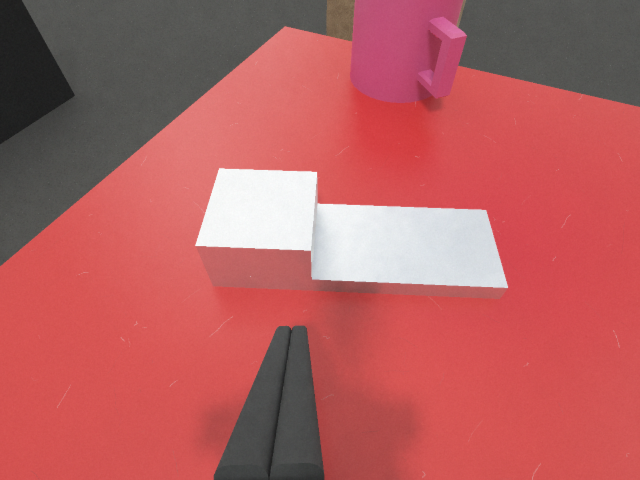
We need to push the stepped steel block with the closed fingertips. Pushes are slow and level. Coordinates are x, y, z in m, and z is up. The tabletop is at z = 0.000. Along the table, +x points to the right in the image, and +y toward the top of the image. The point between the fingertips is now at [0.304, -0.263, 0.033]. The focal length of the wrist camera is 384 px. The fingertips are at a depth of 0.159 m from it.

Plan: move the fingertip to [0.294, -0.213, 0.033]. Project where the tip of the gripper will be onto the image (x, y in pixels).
[276, 242]

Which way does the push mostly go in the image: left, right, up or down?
up

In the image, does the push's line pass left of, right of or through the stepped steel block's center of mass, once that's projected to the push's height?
Left of it

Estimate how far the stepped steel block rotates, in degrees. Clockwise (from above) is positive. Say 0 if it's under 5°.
6
